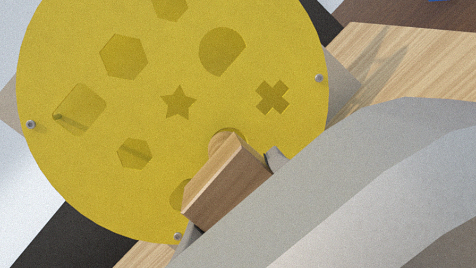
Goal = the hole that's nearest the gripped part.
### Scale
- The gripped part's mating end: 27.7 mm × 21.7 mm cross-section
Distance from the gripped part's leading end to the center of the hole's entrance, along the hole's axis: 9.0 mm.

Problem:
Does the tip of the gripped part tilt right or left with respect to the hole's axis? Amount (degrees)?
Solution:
0 degrees
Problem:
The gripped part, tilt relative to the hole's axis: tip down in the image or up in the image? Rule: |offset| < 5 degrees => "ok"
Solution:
ok
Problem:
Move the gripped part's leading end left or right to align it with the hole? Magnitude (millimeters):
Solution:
Right, 3.0 mm
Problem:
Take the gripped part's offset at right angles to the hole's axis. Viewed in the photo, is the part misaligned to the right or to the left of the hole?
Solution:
Left
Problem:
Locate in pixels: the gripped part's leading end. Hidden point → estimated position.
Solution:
[226, 149]
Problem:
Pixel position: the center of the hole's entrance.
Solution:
[229, 147]
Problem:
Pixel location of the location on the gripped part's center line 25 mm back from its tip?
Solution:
[228, 156]
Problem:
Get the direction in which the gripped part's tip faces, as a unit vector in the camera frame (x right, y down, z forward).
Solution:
[-0.10, -0.17, 0.98]
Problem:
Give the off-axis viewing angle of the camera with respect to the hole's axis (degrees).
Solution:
13 degrees
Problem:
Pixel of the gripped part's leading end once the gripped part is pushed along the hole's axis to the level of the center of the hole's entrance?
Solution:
[225, 146]
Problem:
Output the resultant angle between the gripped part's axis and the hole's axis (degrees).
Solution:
0 degrees
